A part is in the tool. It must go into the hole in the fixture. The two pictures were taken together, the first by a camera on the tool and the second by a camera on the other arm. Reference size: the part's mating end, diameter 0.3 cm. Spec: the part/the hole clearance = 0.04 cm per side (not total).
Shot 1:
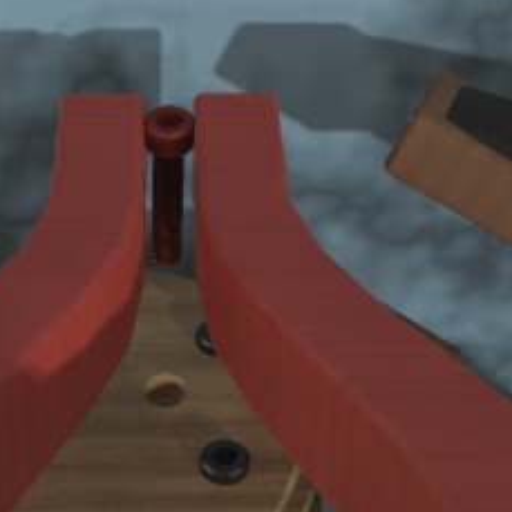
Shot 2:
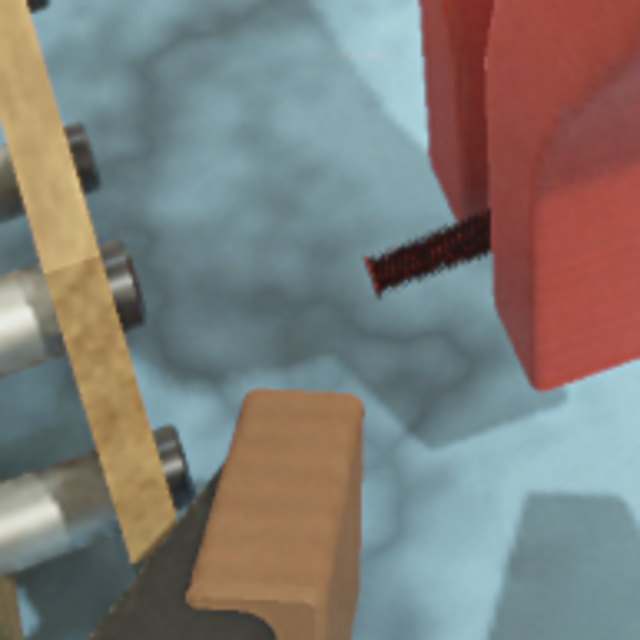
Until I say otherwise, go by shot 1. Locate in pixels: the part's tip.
(166, 256)
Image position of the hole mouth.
(165, 390)
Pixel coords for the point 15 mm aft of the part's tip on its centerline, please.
(168, 138)
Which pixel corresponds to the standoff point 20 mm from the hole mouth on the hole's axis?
(163, 237)
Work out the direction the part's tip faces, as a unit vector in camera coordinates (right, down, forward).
[-0.01, 0.74, 0.67]
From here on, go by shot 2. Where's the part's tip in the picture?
(370, 277)
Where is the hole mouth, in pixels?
(119, 324)
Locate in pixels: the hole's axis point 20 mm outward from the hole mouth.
(442, 214)
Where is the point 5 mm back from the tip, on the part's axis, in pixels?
(446, 248)
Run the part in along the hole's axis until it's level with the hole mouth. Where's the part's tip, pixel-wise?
(130, 360)
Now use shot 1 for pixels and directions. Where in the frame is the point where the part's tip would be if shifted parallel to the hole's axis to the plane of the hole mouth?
(168, 367)
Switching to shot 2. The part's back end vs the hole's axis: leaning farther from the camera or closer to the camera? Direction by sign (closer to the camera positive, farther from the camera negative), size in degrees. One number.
5
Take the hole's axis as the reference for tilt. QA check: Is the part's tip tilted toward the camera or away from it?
The tip is tilted 5° away from the camera.
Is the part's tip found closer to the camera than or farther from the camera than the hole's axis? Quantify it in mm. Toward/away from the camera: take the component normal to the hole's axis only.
Farther, 2.5 mm
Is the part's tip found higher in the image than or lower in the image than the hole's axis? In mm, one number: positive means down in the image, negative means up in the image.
2.2
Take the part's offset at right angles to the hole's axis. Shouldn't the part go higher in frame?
Yes
